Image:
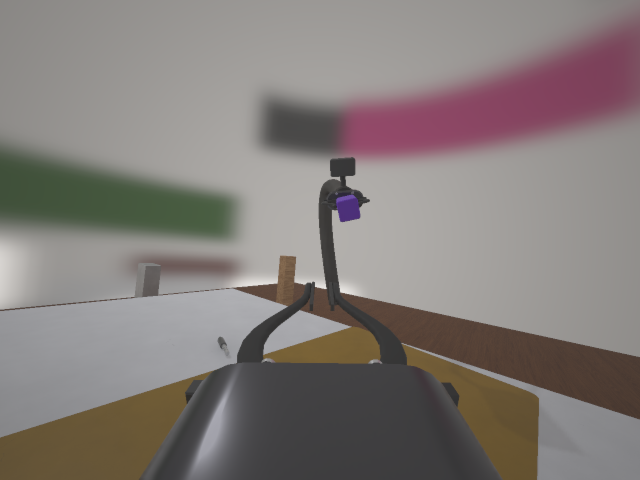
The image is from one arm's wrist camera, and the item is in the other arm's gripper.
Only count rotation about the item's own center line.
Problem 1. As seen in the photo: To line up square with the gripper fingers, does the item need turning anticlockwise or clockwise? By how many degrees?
9° clockwise

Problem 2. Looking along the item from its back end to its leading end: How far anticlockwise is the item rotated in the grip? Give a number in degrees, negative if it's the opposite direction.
-9

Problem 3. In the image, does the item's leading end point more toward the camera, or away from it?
toward

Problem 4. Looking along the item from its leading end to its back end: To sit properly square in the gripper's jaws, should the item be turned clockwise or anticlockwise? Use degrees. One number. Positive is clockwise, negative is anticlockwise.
9

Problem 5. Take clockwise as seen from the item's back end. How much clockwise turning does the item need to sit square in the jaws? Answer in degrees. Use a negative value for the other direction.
-9
